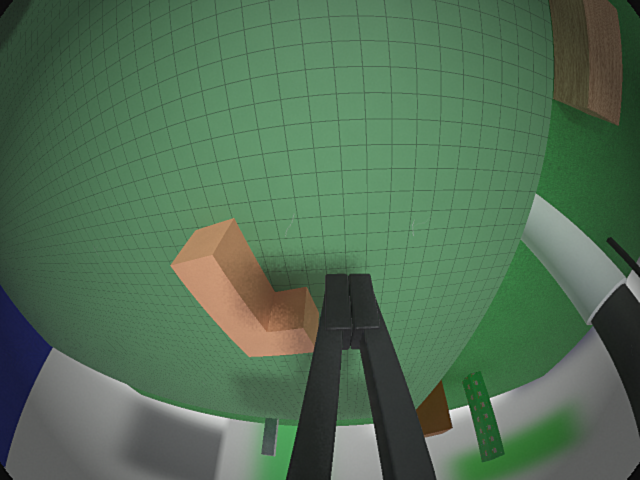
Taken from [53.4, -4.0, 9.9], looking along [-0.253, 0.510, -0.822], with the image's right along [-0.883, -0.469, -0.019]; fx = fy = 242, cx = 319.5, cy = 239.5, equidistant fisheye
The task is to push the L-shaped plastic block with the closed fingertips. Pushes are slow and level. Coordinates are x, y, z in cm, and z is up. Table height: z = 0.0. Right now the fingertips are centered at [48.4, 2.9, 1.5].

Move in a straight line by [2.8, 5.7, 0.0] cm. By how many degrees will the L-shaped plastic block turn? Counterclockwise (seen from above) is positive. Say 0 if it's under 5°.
-43
